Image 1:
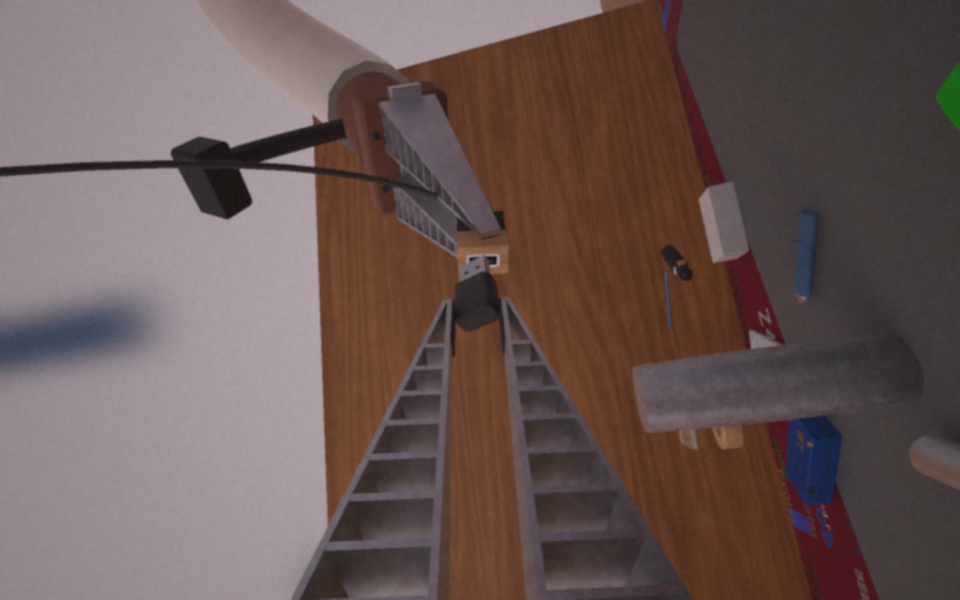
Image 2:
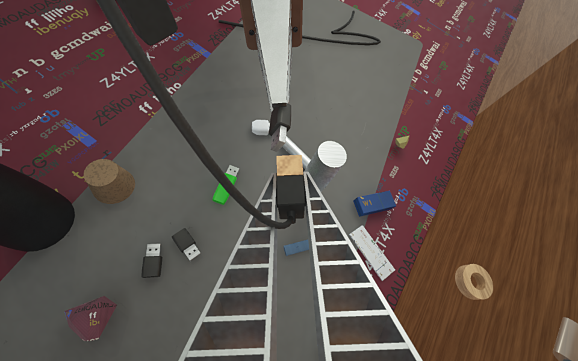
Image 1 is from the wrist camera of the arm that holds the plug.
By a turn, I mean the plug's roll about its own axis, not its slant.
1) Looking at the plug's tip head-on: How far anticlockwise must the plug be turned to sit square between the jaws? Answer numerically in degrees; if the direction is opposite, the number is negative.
30
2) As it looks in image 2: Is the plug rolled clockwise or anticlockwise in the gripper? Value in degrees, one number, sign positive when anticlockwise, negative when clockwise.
-30
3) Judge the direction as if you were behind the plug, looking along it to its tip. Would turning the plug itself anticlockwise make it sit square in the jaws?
No
